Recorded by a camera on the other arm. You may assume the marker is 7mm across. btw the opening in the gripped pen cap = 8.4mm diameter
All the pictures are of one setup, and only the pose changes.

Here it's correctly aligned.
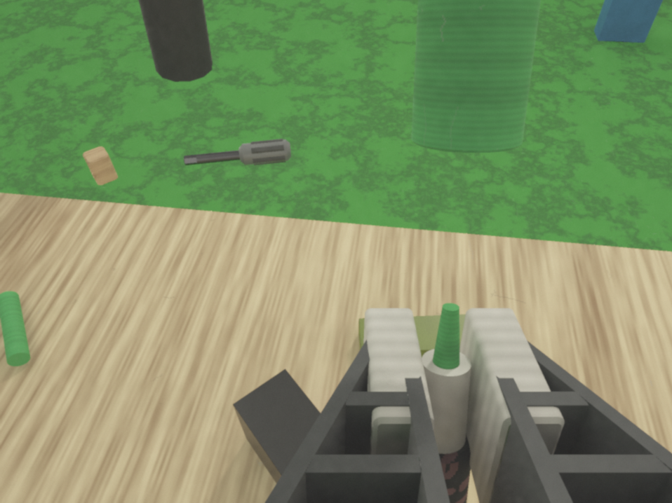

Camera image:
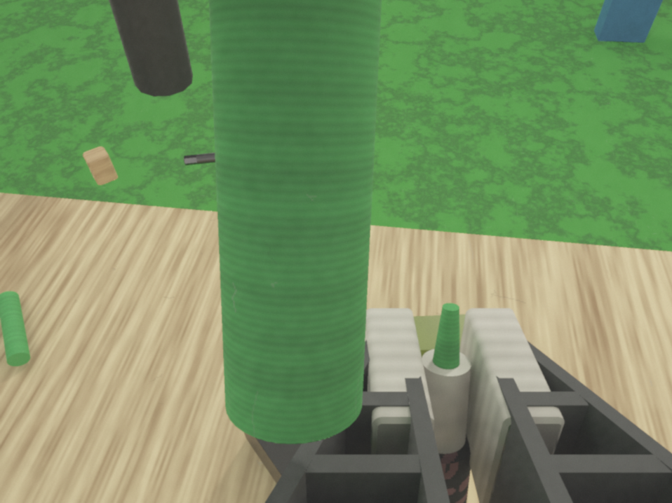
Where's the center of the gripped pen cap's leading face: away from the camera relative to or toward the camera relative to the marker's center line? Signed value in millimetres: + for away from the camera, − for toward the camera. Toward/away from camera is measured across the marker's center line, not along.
-21.9
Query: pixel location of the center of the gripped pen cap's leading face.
[294, 402]
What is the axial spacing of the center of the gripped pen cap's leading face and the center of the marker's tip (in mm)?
1.6 mm

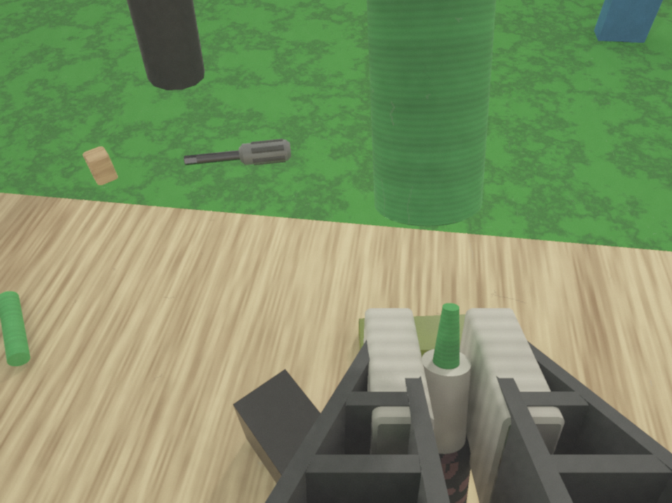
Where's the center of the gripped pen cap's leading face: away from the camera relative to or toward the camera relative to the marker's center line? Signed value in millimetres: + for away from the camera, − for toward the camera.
-2.3
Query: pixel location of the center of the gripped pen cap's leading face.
[427, 204]
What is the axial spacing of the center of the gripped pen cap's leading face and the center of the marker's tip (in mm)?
13.7 mm

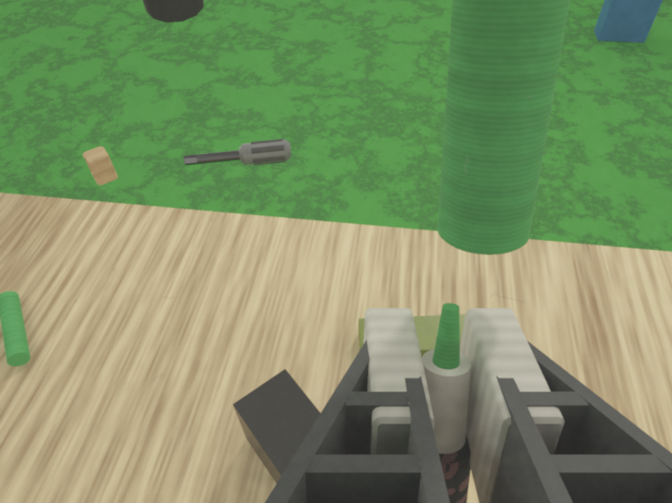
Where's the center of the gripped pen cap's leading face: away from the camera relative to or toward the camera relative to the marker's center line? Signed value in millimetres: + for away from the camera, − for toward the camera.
8.5
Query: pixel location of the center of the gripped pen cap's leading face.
[482, 232]
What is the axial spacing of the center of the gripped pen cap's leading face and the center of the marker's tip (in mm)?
7.0 mm
